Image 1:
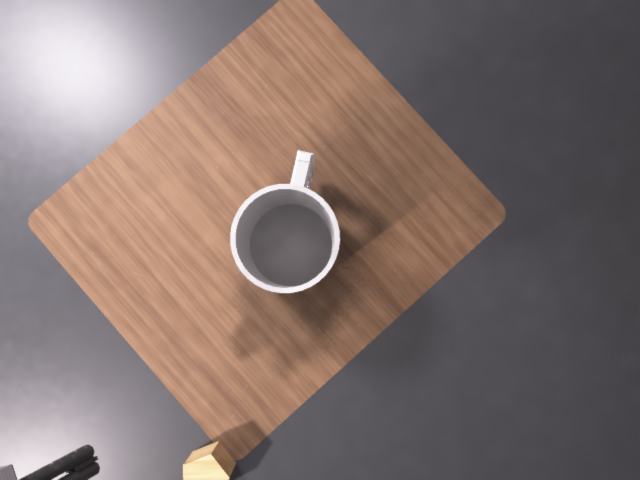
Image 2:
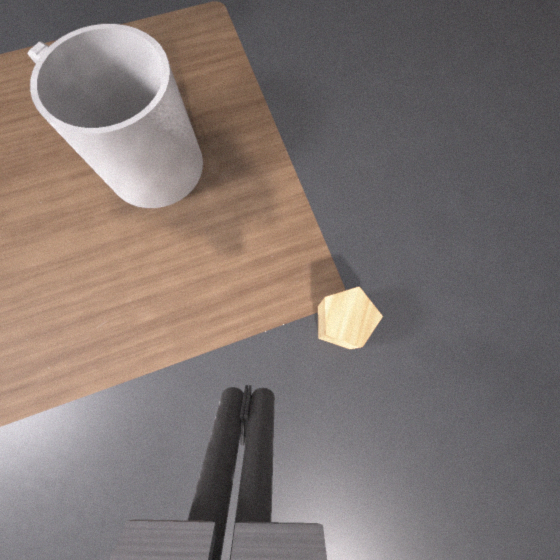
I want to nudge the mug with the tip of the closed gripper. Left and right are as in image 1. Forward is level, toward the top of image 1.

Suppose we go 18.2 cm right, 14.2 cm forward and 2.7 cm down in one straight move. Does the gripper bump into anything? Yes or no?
Yes
